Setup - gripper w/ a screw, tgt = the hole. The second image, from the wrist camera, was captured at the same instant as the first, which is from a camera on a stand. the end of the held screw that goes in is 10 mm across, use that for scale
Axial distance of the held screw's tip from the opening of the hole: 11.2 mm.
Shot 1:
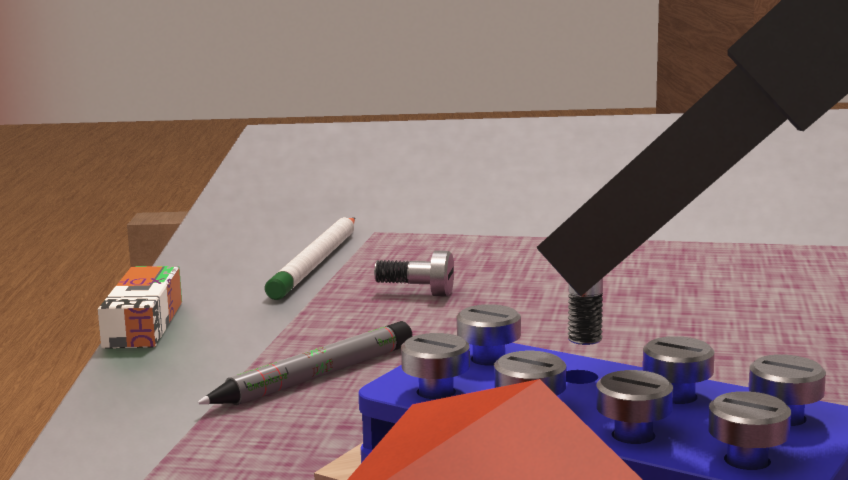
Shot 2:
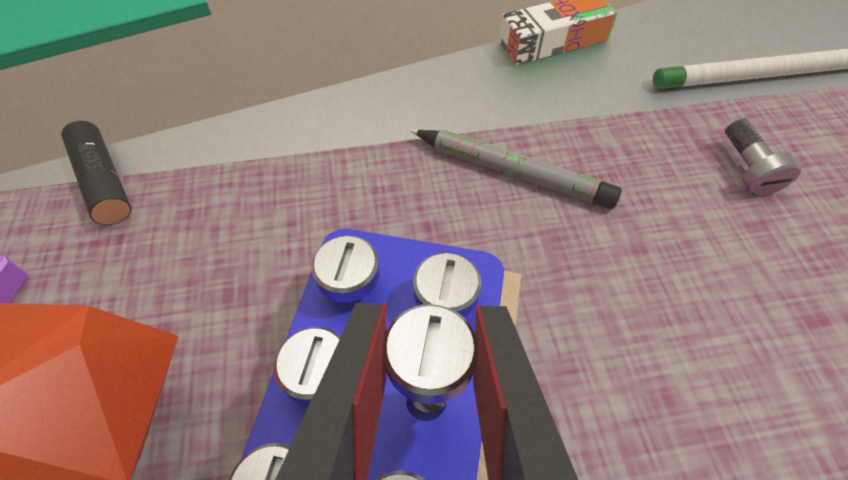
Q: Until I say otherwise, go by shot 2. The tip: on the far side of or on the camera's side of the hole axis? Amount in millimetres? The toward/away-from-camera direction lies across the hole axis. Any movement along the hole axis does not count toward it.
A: 1 mm to the camera's side
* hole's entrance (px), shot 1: (578, 376)
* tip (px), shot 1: (585, 339)
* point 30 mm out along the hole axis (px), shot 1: (579, 276)
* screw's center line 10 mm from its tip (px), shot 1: (585, 305)
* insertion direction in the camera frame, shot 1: [0.02, 0.97, 0.26]
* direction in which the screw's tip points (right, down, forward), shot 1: [0.02, 0.97, 0.26]
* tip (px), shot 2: (429, 393)
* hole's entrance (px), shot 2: (426, 400)
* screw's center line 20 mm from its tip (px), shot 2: (429, 365)
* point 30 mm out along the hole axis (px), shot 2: (426, 361)
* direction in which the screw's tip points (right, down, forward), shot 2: [0.00, 0.55, 0.83]
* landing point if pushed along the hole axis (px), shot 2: (429, 405)
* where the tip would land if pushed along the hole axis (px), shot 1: (584, 376)

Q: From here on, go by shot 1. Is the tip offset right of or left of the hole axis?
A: right

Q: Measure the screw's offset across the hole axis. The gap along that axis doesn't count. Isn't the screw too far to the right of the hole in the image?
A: Yes
